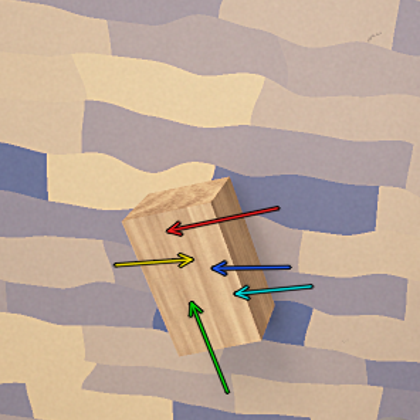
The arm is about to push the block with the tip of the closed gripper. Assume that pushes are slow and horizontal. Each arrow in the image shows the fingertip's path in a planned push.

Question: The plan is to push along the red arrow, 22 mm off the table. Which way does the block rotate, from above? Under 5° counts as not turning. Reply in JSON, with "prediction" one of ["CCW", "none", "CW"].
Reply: {"prediction": "CCW"}
